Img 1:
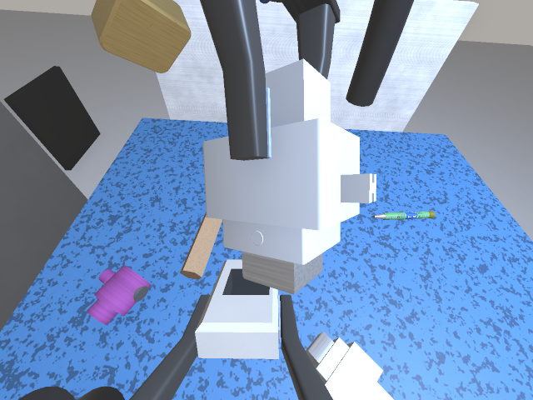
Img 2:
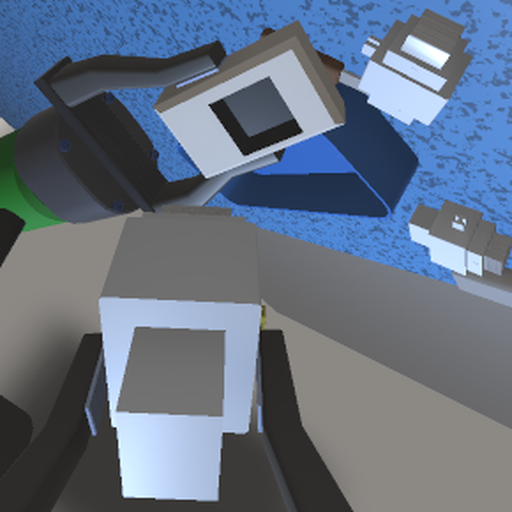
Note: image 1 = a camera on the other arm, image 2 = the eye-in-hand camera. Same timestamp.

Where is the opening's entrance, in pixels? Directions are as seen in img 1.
[248, 280]

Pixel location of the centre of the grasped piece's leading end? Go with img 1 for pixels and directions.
[283, 275]

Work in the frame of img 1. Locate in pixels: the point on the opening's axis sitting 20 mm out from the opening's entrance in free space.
[246, 246]

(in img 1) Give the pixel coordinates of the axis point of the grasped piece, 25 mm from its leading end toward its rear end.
[282, 209]

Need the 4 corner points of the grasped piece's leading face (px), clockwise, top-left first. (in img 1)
[244, 279], [276, 262], [320, 272], [293, 294]

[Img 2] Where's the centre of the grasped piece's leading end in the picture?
[196, 231]

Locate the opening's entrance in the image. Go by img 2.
[255, 118]

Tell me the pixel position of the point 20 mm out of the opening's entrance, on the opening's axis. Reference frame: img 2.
[247, 154]

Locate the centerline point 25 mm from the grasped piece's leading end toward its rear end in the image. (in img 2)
[189, 290]

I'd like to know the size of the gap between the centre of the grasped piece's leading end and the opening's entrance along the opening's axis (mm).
22.7

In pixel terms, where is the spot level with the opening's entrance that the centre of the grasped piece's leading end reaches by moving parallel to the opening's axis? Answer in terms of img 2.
[211, 186]

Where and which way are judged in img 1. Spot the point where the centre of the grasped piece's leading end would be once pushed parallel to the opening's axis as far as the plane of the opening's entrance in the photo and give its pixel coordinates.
[284, 325]

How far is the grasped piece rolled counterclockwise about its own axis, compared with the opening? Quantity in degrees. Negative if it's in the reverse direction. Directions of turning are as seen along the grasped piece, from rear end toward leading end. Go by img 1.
-34

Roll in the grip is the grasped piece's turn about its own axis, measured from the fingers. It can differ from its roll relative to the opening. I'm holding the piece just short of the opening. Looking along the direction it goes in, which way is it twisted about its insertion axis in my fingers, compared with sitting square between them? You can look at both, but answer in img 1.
Clockwise

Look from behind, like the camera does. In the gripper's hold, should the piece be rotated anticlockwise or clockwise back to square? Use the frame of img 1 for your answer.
It should be rotated anticlockwise by 6 degrees.

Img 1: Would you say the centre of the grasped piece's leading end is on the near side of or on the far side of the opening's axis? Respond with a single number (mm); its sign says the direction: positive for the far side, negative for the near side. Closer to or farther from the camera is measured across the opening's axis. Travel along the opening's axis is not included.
-30.8

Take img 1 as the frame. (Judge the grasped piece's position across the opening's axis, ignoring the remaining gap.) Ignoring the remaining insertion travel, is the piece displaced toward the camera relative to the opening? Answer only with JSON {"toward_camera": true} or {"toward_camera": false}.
{"toward_camera": true}

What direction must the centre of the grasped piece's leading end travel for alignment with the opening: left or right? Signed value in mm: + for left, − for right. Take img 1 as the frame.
+15.5

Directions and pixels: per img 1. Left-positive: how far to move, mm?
15.5 mm

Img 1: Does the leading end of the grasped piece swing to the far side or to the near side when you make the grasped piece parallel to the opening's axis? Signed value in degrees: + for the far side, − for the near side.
+11

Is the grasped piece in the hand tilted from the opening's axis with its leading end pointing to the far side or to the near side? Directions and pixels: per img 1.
near side

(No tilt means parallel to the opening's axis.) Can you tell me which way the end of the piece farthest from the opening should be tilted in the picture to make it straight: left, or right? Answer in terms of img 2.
Left

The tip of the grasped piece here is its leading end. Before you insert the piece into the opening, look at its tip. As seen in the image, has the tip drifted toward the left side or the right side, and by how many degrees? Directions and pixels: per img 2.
The left side, 8 degrees
